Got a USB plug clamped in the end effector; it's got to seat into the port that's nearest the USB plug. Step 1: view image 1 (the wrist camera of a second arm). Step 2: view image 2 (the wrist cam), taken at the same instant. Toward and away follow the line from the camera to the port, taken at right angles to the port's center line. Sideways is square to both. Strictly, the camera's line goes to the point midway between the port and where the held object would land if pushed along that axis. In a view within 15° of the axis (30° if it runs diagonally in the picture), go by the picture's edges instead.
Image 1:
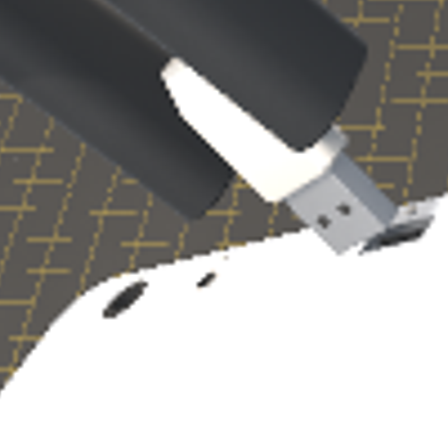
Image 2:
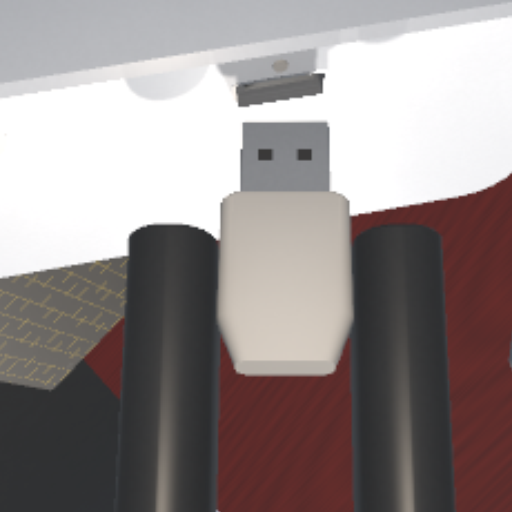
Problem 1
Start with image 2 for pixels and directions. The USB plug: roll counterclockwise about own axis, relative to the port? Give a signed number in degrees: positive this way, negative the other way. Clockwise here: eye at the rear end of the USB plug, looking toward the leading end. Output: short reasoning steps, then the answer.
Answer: Across its leading end, its midline runs from (242, 130) to (328, 130)
Matched to the port, that would run from (242, 130) to (328, 130)
So it's rolled about 0°
Answer: 0
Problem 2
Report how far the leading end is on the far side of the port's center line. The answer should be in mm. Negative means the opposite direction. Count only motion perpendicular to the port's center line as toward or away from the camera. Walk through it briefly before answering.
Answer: Image 2: leading end at (285, 130), port at (280, 90)
Image 1: leading end at (369, 233), port at (396, 235)
Let g be the gap along the axis, d the offset away from image 2's camera, and s the offset to the right in image 2
s ≈ -0.7 mm
In image 2 it looks 5.4 mm out along the axis: 0.79 g + 0.61 d = 5.4
In image 1 it looks 2.5 mm out along the axis: 0.92 g - 0.3 d - 0.25 s = 2.5
Solving: g = 3.8 mm, d = 3.9 mm
Answer: 3.9
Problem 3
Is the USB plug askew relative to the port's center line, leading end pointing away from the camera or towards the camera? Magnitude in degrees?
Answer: 2° away
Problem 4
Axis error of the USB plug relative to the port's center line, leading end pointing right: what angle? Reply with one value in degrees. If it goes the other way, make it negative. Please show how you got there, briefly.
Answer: Leading end at (285, 130)
30 mm back along its center line: (285, 327)
If it were straight, that would be at (332, 324)
The difference has a component of 46.8 px left
At about 7.96 px/mm, that's 46.8 / 7.96 = 5.9 mm
Its rear end leans asin(5.9 / 30) = 11° that way, so its leading end points right
Answer: 11
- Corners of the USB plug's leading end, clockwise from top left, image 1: (352, 236), (400, 210), (386, 230), (338, 257)
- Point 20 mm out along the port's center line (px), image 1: (316, 127)
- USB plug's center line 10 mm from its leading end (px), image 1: (320, 183)
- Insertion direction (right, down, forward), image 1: [0.52, 0.66, 0.54]
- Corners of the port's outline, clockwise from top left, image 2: (235, 86), (324, 71), (323, 93), (237, 108)
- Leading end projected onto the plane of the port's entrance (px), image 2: (279, 108)
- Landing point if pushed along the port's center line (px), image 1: (383, 253)
